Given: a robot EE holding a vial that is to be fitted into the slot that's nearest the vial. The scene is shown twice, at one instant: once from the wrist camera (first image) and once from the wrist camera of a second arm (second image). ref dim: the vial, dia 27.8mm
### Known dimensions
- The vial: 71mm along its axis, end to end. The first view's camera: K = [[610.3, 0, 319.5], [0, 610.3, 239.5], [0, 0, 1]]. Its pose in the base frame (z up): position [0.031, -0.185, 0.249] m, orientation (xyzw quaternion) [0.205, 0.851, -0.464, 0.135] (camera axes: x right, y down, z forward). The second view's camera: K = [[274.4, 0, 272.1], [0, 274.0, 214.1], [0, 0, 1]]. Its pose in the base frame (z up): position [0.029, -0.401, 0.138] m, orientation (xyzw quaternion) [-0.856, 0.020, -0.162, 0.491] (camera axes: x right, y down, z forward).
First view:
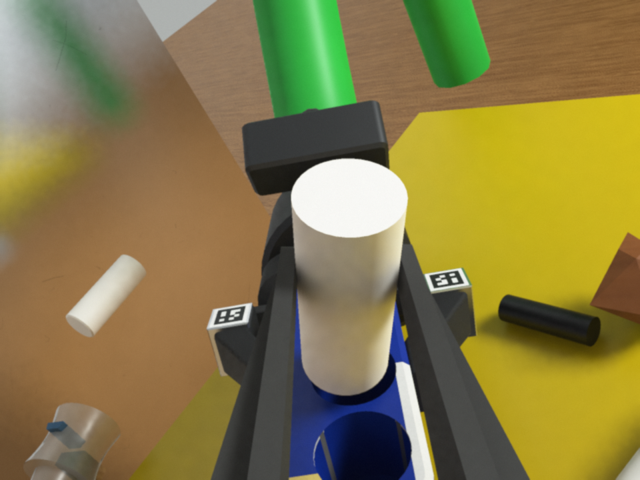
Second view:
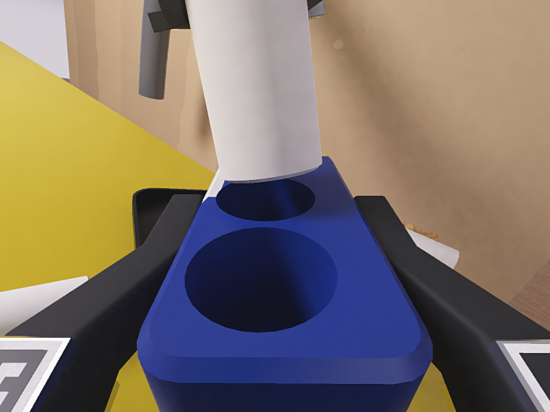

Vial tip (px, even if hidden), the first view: (344, 358)
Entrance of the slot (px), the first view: (353, 371)
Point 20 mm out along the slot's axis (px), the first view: (343, 326)
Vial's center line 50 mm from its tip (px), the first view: (347, 254)
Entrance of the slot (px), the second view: (265, 195)
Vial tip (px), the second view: (271, 172)
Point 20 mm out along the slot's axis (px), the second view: (265, 124)
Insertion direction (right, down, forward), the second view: [-0.01, 0.86, 0.50]
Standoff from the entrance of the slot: 6.9 mm
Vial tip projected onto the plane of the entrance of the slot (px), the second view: (271, 195)
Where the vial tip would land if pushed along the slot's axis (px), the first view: (348, 373)
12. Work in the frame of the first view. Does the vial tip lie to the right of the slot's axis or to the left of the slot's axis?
Left
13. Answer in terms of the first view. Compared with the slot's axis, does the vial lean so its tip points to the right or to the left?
Left
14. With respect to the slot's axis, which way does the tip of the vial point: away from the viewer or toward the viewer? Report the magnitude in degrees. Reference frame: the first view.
Away, 13.8 degrees
